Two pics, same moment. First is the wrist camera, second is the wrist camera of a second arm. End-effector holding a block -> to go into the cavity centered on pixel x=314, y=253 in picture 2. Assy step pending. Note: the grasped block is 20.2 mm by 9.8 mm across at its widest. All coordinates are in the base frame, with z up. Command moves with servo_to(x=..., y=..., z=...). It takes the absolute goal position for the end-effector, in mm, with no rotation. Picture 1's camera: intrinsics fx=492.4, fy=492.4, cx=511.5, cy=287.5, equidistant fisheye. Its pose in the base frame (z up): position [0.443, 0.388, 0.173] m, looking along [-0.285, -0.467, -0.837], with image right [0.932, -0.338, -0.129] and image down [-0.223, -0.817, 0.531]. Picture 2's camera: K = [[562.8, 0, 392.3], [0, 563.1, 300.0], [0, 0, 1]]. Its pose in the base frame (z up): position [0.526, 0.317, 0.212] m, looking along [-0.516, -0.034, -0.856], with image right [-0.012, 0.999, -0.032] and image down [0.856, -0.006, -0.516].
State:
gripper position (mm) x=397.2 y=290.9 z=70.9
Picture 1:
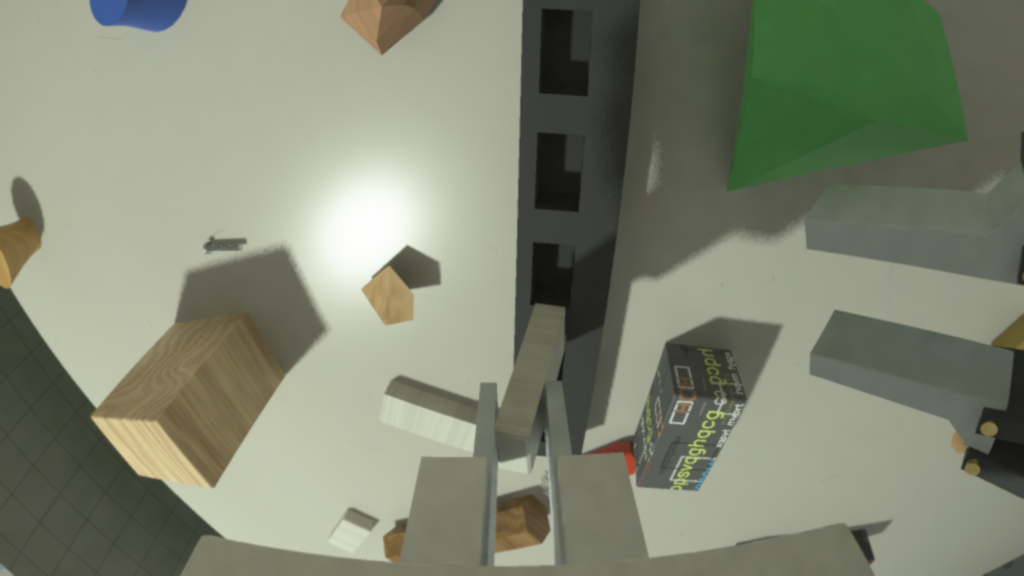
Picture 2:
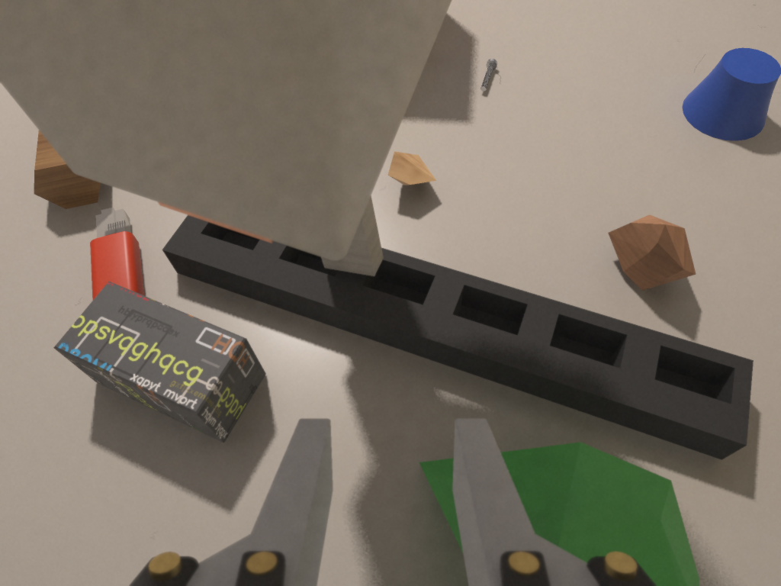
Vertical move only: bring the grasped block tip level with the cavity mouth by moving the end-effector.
servo_to(x=397.2, y=290.9, z=67.9)

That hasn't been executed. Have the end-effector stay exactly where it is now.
servo_to(x=397.2, y=290.9, z=70.9)
